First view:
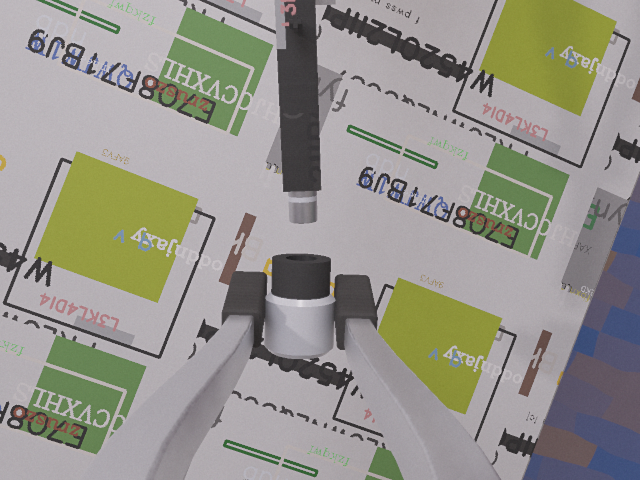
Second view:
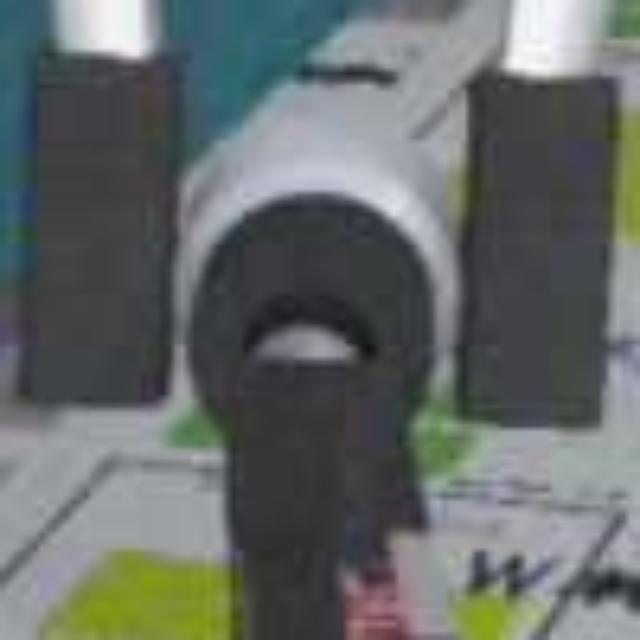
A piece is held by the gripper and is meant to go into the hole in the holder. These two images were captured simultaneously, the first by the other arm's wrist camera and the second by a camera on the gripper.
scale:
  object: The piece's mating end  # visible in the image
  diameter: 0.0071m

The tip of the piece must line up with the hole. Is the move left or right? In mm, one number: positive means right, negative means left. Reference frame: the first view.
-0.2

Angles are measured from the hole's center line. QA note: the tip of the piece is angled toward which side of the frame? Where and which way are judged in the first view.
Right

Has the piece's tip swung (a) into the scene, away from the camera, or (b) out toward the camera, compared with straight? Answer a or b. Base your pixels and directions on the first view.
a

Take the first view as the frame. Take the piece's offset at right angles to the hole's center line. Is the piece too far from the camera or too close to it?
Too close to the camera, by 1.5 mm.

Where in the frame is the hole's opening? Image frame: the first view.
(301, 258)

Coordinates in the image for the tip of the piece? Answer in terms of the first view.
(303, 221)

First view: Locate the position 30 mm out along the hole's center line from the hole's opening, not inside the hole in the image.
(305, 138)

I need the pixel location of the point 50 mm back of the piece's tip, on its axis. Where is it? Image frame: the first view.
(295, 9)

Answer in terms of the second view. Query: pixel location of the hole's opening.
(310, 355)

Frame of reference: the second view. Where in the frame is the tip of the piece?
(303, 387)

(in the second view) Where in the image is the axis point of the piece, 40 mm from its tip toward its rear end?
(333, 605)

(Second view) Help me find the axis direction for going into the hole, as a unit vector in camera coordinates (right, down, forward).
[0.01, -0.35, 0.94]

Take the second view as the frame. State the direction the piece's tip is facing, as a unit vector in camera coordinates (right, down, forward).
[-0.07, -0.27, 0.96]

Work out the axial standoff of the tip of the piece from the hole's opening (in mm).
9.6 mm

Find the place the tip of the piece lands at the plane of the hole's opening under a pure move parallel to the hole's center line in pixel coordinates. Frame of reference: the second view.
(308, 332)

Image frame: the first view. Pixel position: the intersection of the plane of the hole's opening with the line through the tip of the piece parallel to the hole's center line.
(302, 259)

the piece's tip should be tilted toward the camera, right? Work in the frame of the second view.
yes

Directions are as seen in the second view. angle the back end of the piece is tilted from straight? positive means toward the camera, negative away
+5.2°
